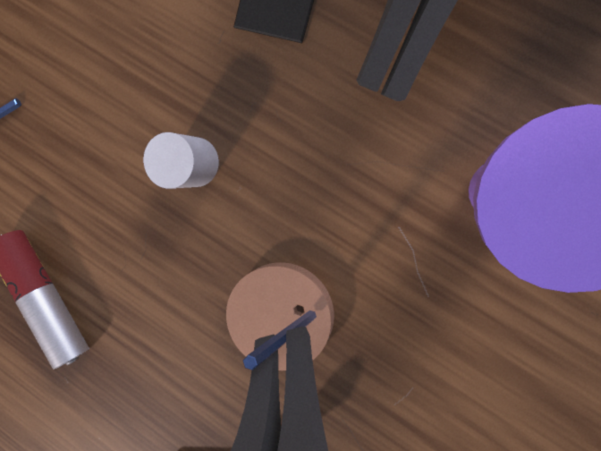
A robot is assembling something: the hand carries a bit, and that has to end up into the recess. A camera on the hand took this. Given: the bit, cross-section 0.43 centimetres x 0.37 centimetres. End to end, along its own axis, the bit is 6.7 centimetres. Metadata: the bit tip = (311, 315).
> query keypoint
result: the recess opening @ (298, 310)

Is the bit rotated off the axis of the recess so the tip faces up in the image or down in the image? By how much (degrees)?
Down, 4°

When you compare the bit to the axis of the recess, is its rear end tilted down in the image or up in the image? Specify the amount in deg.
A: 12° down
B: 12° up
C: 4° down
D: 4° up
D

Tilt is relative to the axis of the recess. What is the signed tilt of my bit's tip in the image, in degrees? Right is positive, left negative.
4°

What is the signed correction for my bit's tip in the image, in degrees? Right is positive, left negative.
-4°
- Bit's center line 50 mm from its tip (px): (269, 347)
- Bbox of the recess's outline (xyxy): [293, 305, 304, 315]
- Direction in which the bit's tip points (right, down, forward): [0.36, -0.10, 0.93]
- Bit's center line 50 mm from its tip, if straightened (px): (281, 359)
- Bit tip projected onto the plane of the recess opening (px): (312, 313)
